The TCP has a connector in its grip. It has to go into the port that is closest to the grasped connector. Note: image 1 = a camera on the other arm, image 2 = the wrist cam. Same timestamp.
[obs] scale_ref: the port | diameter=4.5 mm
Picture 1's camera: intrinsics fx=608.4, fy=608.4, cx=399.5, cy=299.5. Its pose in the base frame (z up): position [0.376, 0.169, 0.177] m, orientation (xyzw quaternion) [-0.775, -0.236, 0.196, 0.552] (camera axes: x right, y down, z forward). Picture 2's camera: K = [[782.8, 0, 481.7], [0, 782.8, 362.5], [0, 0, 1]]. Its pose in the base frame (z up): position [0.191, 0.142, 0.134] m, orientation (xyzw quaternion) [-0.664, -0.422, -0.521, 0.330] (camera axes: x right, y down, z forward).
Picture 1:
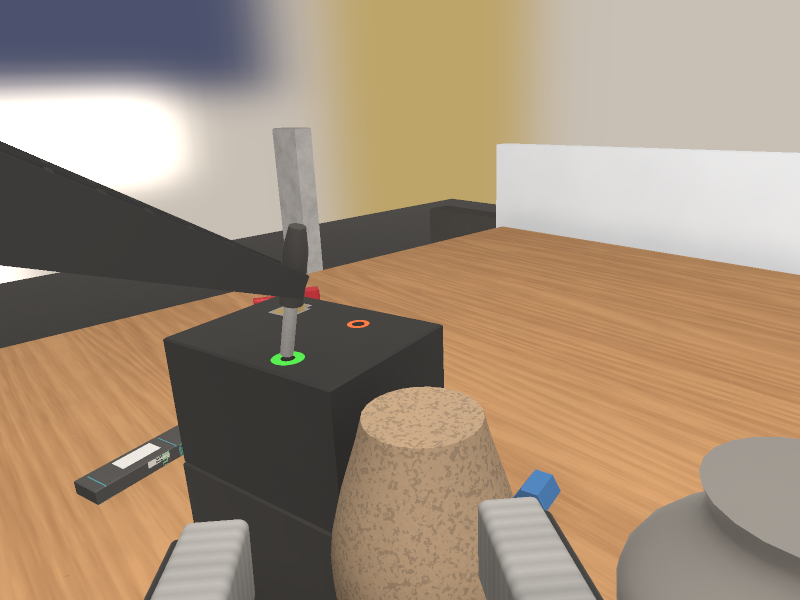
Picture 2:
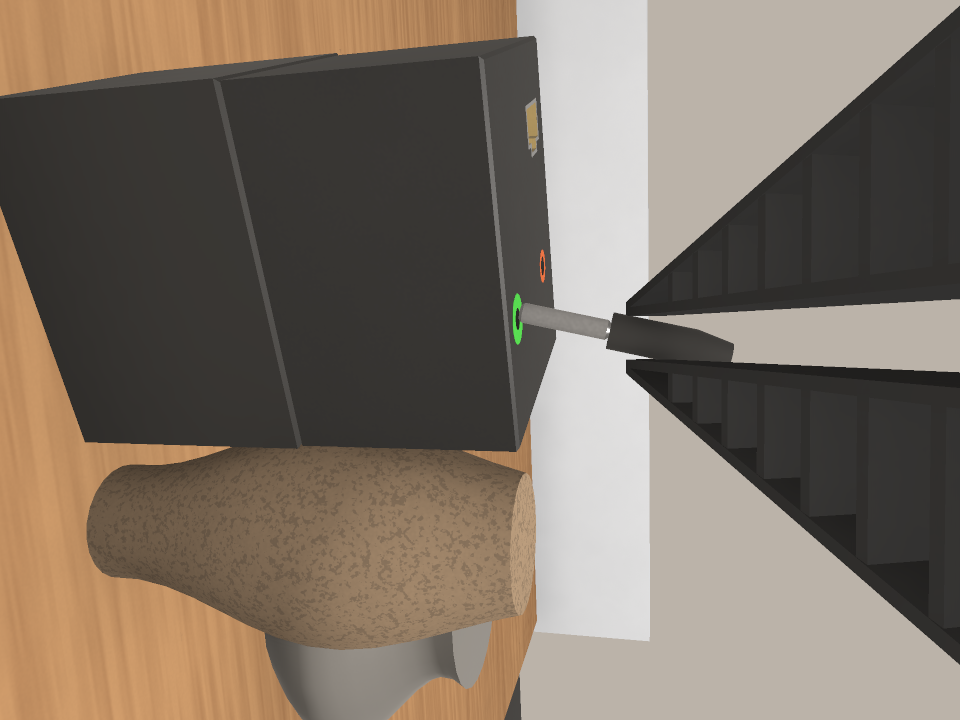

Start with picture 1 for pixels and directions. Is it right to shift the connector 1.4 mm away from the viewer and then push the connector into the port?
Not yet. That move goes the wrong way. Swing the connector's back end 9.2 degrees to the left and 9.9 degrees away from the viewer, pivoting on its tip. Shift the connector 1.4 mm toward the viewer. Then push it straight in.
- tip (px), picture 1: [286, 355]
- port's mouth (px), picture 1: [287, 358]
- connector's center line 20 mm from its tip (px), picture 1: [291, 296]
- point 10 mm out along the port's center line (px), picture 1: [284, 327]
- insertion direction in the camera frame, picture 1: [0.04, 0.95, 0.31]
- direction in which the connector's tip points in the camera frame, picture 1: [-0.15, 0.89, 0.43]
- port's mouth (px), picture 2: [517, 319]
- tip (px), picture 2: [520, 312]
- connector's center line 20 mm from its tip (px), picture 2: [619, 332]
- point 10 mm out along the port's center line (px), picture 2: [567, 318]
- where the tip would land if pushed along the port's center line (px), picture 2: [517, 312]
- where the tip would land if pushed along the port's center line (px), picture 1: [286, 356]
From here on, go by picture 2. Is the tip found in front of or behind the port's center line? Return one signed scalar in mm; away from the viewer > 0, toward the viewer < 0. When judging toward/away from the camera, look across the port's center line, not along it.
0.3
